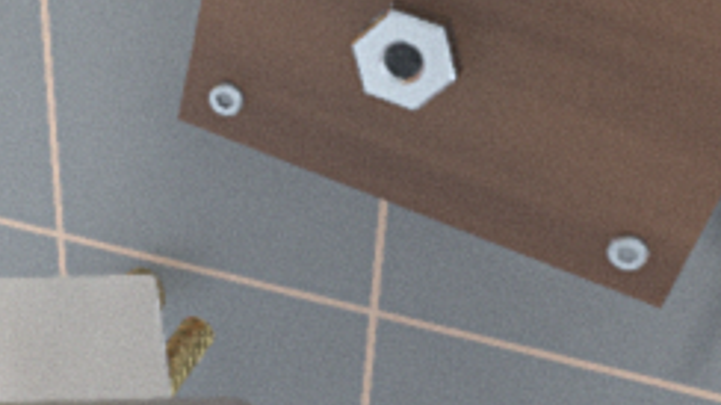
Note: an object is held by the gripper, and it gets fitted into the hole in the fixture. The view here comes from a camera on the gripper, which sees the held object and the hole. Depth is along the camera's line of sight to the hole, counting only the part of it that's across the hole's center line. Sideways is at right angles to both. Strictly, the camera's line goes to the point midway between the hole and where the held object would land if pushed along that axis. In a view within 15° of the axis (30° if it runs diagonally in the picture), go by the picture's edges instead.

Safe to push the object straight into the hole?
Yes. It's lined up and straight, so push it straight in.
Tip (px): (198, 331)
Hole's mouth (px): (401, 62)
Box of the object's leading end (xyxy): [180, 315, 215, 346]
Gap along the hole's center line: 50 mm
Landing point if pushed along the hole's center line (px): (398, 62)
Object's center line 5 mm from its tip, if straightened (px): (171, 367)
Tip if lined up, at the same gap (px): (201, 332)
